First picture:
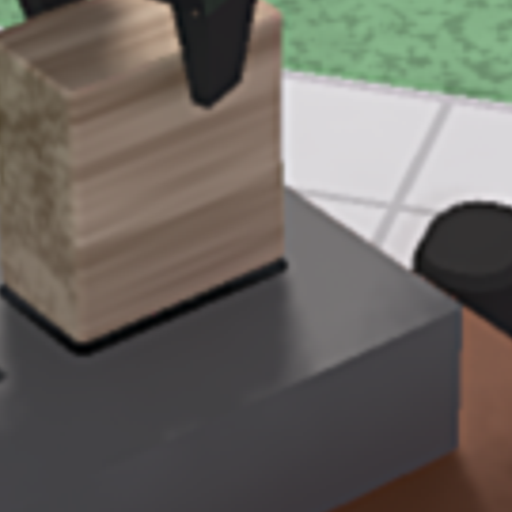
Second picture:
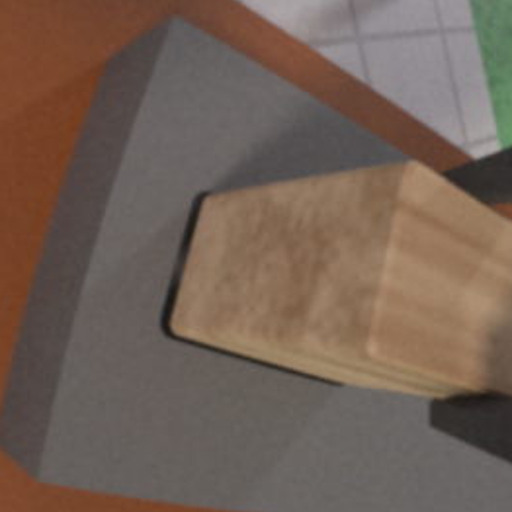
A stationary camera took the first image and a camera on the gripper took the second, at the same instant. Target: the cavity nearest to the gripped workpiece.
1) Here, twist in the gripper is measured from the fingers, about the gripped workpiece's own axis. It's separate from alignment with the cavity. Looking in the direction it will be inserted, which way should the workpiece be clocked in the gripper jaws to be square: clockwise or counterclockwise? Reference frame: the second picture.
Counterclockwise
